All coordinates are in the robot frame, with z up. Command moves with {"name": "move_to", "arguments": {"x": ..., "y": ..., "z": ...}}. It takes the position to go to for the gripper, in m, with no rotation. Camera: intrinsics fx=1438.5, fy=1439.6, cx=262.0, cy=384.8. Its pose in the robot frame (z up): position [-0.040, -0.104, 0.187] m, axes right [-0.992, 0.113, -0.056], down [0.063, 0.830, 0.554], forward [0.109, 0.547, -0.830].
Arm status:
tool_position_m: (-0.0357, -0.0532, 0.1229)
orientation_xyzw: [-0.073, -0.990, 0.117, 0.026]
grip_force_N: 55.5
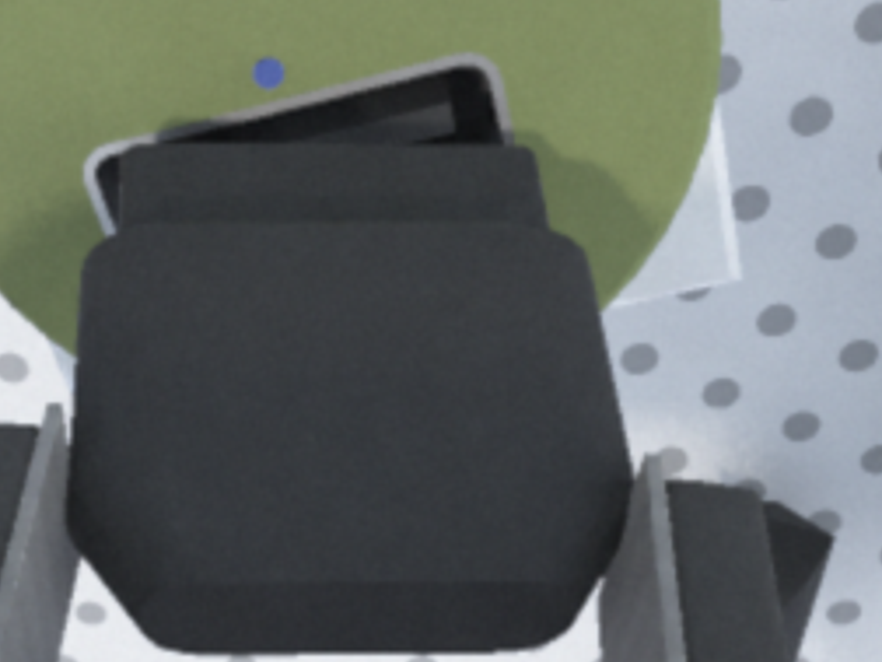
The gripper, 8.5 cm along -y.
{"name": "move_to", "arguments": {"x": -0.0357, "y": -0.1382, "z": 0.1229}}
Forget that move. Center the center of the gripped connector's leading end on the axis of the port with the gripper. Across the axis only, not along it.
{"name": "move_to", "arguments": {"x": -0.0335, "y": -0.0535, "z": 0.1229}}
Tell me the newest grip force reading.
55.5 N
